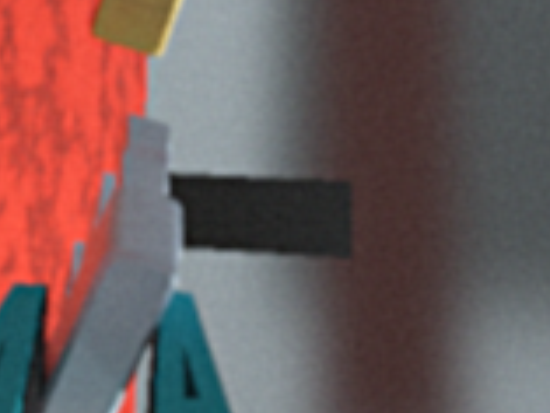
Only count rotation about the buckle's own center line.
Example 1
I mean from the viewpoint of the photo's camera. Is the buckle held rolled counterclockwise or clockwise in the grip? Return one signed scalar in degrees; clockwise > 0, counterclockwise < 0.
16
